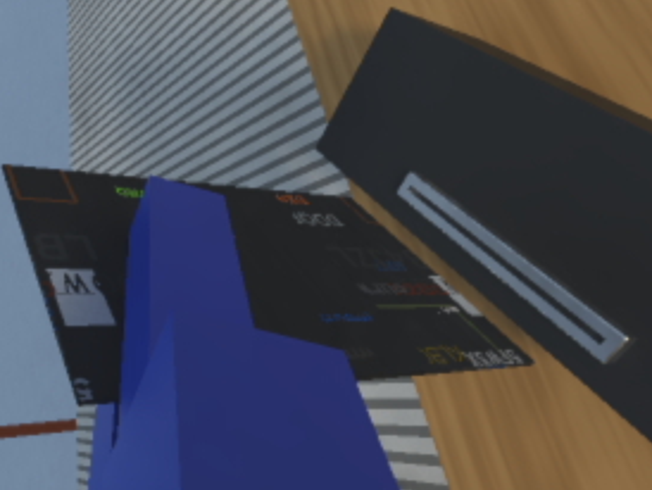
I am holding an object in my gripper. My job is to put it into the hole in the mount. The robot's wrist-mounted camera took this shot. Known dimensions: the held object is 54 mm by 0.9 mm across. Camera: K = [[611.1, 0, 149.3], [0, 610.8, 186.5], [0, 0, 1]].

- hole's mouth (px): (491, 253)
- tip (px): (427, 267)
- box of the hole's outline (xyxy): [408, 186, 602, 342]
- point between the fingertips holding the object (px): (162, 243)
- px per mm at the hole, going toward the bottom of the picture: 4.4
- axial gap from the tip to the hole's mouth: 20.7 mm
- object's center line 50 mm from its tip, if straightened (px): (240, 257)
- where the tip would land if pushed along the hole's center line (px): (486, 270)

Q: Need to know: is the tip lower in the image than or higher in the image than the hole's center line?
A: lower

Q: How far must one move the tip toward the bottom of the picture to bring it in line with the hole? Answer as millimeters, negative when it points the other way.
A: -4.1

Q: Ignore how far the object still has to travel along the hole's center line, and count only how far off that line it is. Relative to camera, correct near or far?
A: Near

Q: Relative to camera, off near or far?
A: Far

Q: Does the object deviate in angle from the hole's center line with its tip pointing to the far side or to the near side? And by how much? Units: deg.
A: near side, 2°

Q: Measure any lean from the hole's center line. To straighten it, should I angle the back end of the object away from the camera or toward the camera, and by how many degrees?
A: Toward the camera, 2 degrees

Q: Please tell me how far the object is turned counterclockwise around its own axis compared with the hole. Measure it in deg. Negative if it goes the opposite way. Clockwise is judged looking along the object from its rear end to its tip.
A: 1

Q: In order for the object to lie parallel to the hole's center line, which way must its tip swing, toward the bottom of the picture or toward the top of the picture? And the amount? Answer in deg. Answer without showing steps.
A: down, 1°
